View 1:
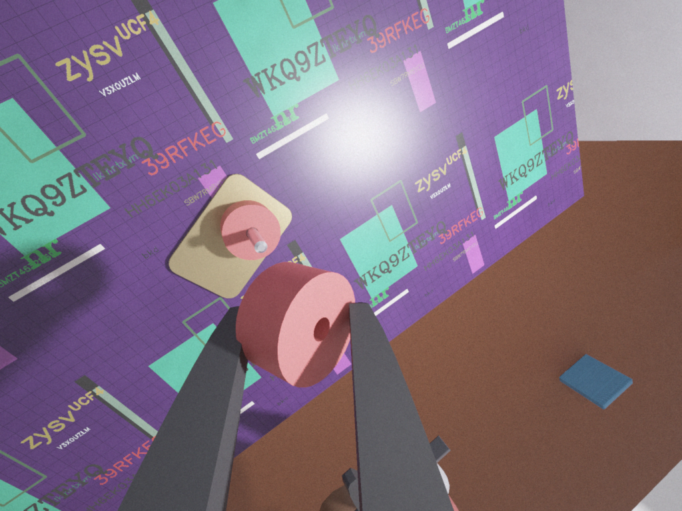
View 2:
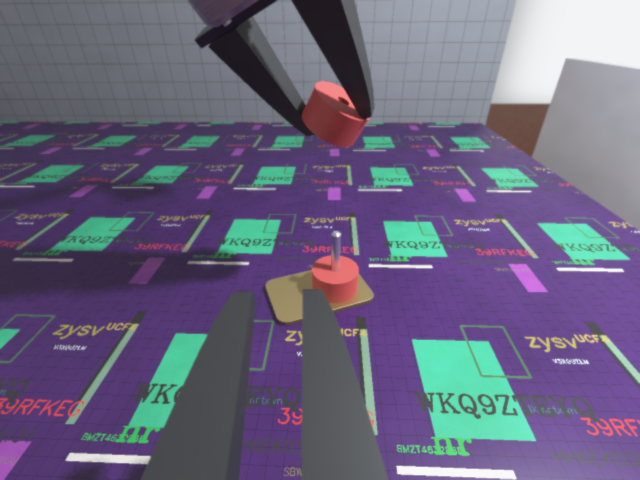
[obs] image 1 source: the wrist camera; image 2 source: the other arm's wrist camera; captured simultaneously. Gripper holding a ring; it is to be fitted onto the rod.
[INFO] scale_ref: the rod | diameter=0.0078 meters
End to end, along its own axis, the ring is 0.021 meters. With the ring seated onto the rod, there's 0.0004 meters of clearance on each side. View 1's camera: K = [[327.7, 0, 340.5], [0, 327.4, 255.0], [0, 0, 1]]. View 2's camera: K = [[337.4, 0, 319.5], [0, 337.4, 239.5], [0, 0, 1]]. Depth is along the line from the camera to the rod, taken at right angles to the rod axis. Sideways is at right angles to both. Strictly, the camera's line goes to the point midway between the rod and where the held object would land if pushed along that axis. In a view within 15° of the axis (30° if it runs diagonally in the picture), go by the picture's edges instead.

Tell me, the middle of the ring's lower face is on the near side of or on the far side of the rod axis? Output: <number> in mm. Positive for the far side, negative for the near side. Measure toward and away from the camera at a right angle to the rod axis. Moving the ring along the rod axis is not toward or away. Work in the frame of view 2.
2.1

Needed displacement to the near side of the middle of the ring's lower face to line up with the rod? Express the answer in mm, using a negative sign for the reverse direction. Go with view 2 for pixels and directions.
2.1

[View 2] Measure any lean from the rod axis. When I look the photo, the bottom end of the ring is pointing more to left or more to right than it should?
left

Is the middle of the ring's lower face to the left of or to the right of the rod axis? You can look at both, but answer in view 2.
Left

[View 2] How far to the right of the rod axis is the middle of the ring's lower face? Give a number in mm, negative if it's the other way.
-6.6

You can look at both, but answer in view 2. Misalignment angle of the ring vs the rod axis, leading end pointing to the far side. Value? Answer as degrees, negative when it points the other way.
13

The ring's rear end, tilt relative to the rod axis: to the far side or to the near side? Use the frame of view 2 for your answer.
Near side
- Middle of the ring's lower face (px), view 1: (280, 313)
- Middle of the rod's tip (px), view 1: (261, 248)
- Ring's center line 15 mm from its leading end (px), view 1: (309, 324)
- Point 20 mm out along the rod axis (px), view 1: (267, 258)
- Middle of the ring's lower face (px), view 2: (328, 127)
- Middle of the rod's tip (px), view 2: (336, 232)
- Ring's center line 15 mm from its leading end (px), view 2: (339, 108)
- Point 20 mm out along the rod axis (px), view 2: (336, 209)
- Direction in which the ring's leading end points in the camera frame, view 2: [-0.45, 0.62, 0.65]
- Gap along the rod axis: 81.3 mm
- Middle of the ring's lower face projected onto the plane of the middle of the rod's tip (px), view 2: (327, 230)
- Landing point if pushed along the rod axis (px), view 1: (250, 251)
